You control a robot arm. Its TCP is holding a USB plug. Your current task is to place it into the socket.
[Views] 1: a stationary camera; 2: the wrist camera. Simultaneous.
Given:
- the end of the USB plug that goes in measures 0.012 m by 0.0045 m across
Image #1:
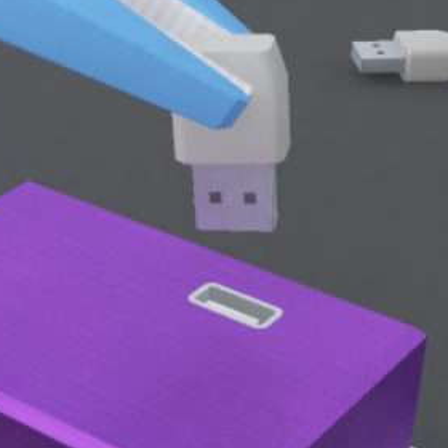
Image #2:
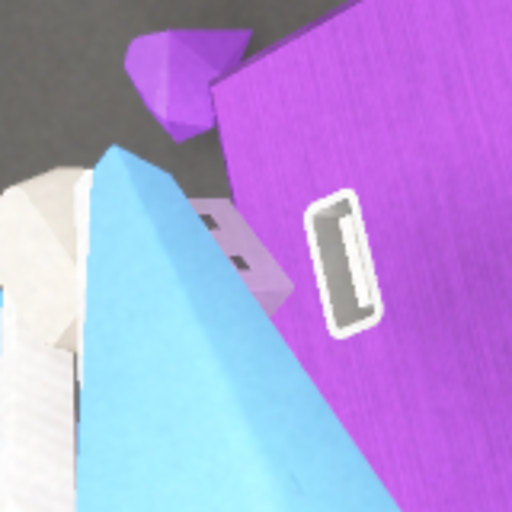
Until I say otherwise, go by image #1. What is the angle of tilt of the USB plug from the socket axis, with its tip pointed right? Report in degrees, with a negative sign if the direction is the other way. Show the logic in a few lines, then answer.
Tip at [237, 225]
20 mm back along its center line: [230, 104]
If it were straight, that would be at [245, 107]
The difference has a component of 15.0 px left
At about 6.78 px/mm, that's 15.0 / 6.78 = 2.2 mm
Its rear end leans asin(2.2 / 20) = 6° that way, so its tip points right
Answer: 6

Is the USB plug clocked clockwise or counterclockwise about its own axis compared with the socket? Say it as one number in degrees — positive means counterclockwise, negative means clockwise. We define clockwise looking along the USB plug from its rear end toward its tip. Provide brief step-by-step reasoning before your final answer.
Across its tip, its midline runs from [198, 224] to [275, 226]
Matched to the socket, that would run from [204, 217] to [270, 232]
So it's rolled about 24° counterclockwise
Answer: 24

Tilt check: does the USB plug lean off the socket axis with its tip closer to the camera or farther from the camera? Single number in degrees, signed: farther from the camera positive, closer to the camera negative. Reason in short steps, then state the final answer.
If it were straight, the USB plug would be seen about 61° from end-on
It's seen about 64° from end-on
Its rear end leans 64 - 61 = 3° farther from the camera, so its tip points closer to the camera
Answer: -3

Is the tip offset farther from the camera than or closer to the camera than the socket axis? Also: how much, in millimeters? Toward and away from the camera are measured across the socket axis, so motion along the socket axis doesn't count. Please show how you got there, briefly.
Image #1: tip at [237, 225], socket at [235, 305]
Image #2: tip at [249, 257], socket at [342, 263]
Let g be the gap along the axis, d the offset away from image #1's camera, and s the offset to the right in image #1
s ≈ -0.6 mm
In image #1 it looks 12.4 mm out along the axis: 0.85 g + 0.53 d = 12.4
In image #2 it looks 0.6 mm across the axis (down is positive): 0.84 d - 0.55 s = 0.6
Solving: g = 14.4 mm, d = 0.3 mm
Answer: 0.3 mm farther
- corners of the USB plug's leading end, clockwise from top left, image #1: [201, 217], [277, 219], [273, 232], [196, 230]
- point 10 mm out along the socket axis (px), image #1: [239, 251]
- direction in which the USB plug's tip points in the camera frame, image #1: [0.10, 0.88, 0.46]
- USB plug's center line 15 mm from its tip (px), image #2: [145, 261]
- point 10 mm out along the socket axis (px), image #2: [278, 255]
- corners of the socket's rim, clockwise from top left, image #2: [310, 214], [349, 196], [376, 314], [336, 331]
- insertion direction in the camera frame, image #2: [0.73, 0.08, 0.68]
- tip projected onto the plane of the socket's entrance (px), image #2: [344, 270]
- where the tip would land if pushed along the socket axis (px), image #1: [231, 303]

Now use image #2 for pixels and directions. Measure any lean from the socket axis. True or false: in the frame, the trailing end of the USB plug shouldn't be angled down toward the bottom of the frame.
True

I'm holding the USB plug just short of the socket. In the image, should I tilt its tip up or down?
Down
